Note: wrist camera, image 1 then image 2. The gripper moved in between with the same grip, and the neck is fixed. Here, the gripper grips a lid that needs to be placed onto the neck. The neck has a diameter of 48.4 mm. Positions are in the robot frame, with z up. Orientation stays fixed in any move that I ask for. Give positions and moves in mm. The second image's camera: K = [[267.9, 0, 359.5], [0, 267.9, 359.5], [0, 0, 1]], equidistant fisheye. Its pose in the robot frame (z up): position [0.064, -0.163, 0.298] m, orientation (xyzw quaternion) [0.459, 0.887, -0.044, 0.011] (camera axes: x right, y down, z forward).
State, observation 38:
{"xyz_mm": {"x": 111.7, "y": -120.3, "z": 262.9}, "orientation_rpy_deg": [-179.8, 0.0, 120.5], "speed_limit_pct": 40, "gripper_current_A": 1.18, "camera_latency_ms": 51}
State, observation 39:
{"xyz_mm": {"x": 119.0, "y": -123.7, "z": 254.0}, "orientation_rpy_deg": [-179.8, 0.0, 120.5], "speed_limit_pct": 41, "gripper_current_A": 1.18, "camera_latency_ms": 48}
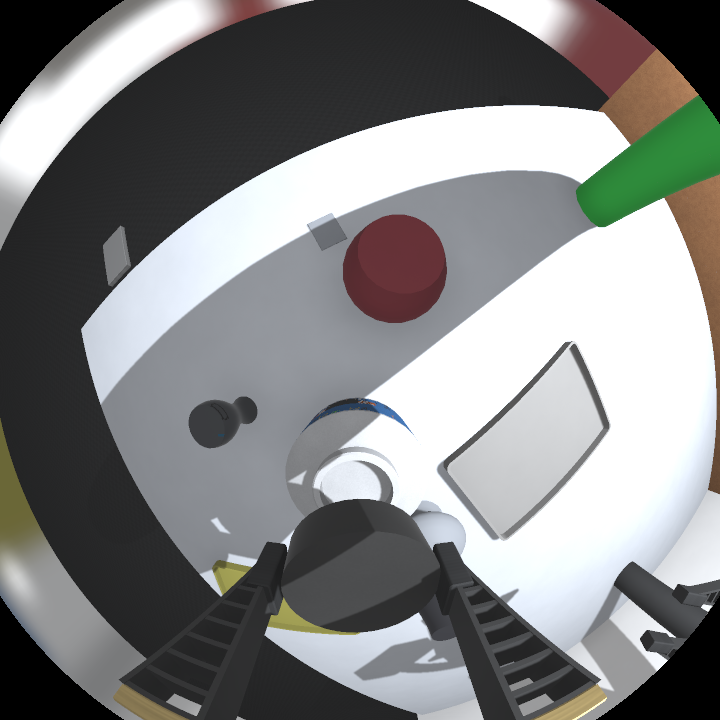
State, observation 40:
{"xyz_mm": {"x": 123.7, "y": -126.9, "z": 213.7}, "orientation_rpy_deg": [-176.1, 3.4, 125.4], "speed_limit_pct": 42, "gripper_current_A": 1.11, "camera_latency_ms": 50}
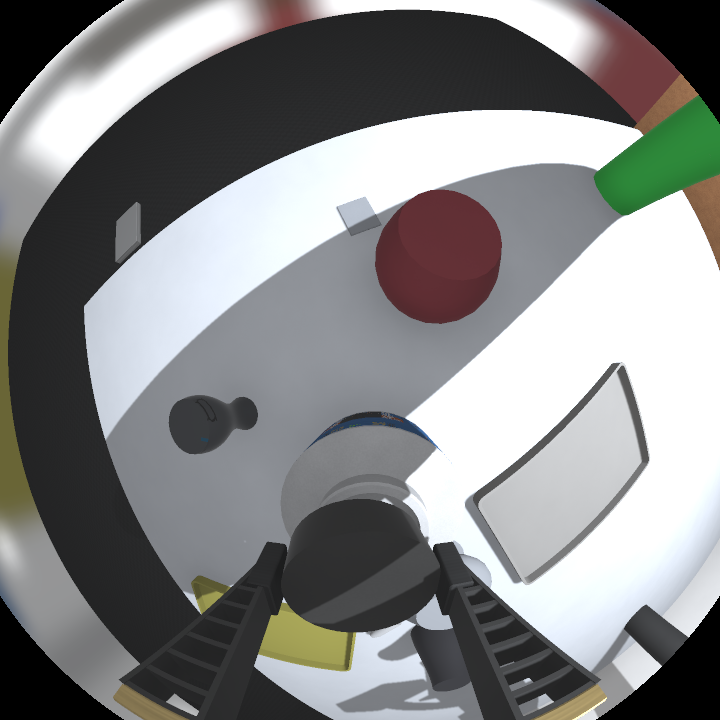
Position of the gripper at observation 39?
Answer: {"x": 119.0, "y": -123.7, "z": 254.0}
